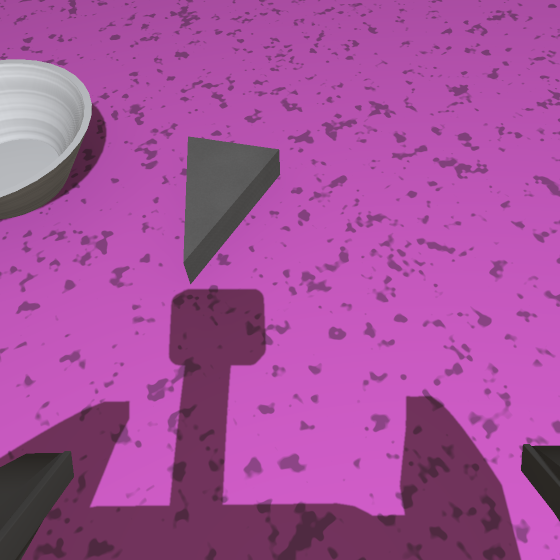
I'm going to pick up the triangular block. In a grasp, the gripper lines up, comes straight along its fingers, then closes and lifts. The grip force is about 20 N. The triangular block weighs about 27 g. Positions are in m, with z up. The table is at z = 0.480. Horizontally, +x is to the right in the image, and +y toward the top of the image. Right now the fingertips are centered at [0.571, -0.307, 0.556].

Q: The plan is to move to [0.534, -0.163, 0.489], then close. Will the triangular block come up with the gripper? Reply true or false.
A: true

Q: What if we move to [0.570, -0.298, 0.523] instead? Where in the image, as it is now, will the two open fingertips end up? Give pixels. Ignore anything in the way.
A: [121, 460] and [468, 455]

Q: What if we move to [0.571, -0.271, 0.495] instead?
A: [157, 403] and [432, 399]

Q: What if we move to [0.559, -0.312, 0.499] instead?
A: [98, 528] and [417, 525]

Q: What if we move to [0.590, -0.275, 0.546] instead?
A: [182, 350] and [549, 343]
